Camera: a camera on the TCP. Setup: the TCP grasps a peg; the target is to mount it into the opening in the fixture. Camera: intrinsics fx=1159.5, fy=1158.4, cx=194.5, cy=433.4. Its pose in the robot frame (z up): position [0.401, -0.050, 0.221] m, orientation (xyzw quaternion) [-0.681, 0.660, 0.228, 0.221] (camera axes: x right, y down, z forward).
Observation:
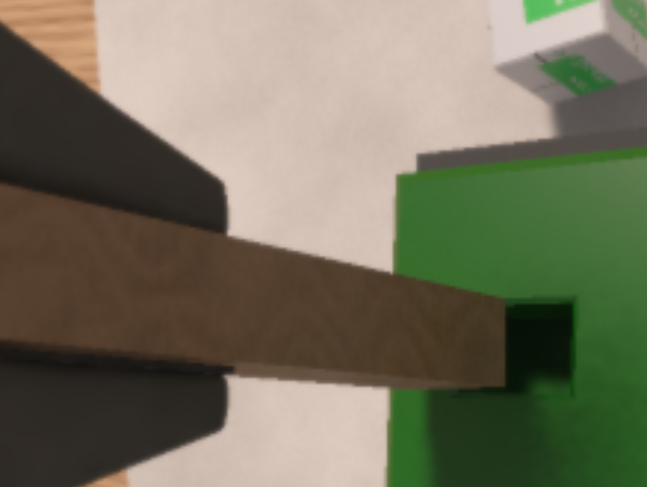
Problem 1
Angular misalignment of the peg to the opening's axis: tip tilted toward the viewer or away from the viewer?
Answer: Toward

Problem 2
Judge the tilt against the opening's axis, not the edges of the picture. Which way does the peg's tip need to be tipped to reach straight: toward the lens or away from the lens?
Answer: Away from the lens, by 3°.

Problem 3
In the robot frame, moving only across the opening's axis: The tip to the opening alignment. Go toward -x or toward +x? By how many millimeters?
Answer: -x, 0.1 mm

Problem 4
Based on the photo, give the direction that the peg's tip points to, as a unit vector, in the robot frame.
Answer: [-0.01, -0.05, -1.00]

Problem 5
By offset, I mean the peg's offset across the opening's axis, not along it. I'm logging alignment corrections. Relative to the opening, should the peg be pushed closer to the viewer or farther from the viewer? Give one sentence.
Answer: It should be pushed closer to the viewer.

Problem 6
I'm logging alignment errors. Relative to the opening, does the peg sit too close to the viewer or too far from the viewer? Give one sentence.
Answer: It sits too far from the viewer.

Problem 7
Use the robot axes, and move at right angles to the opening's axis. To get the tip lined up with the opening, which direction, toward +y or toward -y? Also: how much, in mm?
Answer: -y, 4.2 mm

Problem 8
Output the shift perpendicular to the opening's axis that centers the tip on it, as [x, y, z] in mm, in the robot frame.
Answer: [-0.1, -4.2, 0.0]
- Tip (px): (453, 345)
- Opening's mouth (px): (511, 348)
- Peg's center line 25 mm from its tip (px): (315, 325)
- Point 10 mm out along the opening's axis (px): (471, 342)
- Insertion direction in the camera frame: [0.60, 0.00, 0.80]
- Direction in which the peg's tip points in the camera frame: [0.64, 0.01, 0.77]
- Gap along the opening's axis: 4.7 mm
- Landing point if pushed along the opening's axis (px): (472, 348)
